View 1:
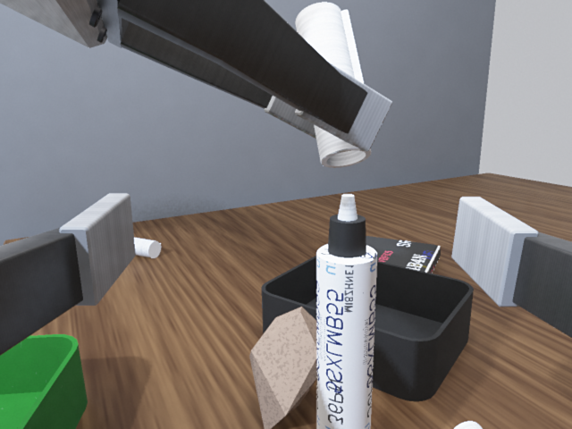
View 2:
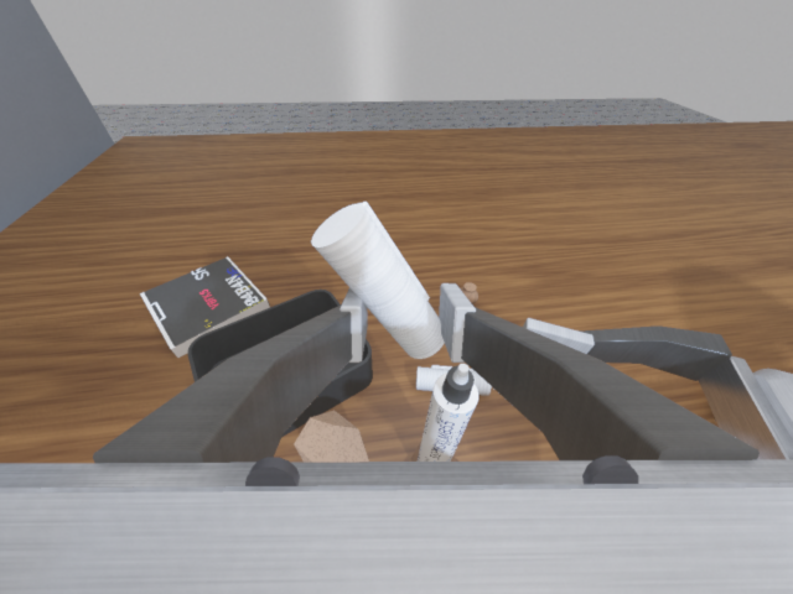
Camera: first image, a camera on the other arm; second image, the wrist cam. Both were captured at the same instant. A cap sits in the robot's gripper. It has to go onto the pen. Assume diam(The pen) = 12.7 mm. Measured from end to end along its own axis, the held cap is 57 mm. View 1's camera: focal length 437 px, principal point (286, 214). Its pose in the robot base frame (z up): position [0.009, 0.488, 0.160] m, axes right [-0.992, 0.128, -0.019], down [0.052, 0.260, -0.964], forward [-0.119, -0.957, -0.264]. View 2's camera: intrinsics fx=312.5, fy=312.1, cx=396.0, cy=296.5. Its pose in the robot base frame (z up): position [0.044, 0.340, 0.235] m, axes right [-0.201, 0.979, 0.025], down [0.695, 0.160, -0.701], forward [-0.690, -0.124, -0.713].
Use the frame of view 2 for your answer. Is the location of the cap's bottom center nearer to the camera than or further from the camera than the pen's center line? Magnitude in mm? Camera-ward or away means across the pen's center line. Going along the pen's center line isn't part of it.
further, 2.0 mm
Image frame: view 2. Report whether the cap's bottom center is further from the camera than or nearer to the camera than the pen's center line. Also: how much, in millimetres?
further, 2.0 mm
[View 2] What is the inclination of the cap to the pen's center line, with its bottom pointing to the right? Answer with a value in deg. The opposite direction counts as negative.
29
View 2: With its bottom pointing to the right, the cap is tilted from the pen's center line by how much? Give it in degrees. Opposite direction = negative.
29
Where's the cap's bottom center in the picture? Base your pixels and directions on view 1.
(346, 158)
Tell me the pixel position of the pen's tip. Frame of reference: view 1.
(348, 195)
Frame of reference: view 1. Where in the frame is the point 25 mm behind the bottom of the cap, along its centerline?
(333, 94)
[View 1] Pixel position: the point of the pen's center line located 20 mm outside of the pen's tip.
(349, 131)
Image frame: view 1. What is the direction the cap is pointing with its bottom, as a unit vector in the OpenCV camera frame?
[0.15, 0.96, -0.24]
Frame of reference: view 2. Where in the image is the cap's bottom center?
(425, 339)
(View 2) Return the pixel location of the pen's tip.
(463, 367)
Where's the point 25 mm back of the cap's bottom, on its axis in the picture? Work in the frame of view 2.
(394, 298)
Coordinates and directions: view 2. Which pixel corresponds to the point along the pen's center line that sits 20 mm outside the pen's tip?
(473, 337)
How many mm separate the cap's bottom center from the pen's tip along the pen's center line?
9.3 mm
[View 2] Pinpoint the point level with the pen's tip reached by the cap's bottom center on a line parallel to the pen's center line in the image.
(423, 352)
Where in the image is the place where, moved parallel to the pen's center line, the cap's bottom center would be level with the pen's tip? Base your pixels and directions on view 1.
(345, 184)
